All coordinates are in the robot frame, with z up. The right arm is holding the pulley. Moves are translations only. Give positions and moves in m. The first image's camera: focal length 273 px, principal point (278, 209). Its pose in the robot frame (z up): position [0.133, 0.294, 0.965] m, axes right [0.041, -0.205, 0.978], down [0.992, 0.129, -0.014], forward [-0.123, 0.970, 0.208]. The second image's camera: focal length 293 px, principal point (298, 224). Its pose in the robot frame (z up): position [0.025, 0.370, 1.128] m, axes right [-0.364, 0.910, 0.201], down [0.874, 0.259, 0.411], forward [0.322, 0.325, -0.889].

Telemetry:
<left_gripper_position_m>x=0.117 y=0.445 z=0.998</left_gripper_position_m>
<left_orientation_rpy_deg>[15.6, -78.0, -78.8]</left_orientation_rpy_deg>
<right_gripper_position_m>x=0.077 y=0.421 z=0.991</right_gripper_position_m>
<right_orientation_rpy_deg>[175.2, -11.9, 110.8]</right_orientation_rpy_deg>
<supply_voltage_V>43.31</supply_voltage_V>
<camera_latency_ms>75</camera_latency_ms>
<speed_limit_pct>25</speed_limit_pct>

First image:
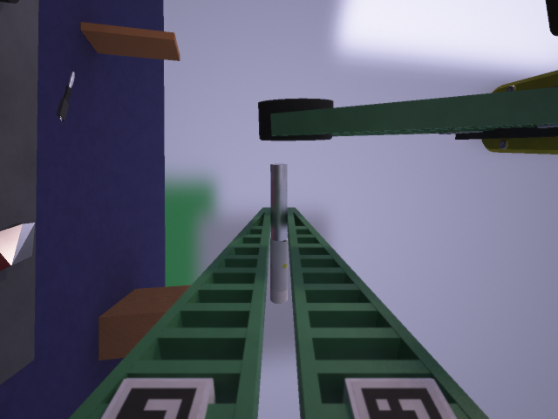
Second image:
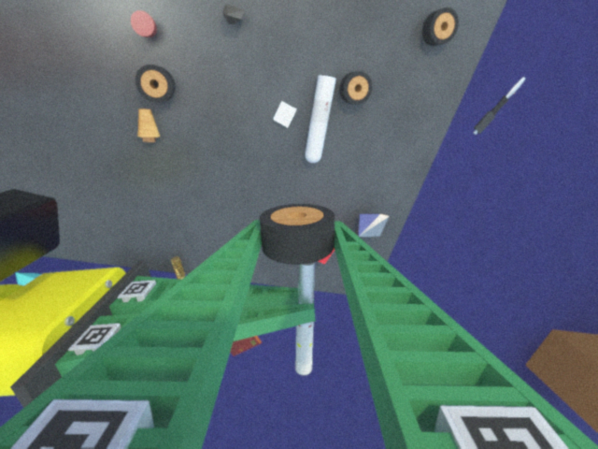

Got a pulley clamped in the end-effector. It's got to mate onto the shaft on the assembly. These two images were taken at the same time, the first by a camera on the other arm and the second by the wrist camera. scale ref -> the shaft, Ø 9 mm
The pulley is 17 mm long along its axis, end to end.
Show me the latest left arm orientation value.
[15.6, -78.0, -78.8]
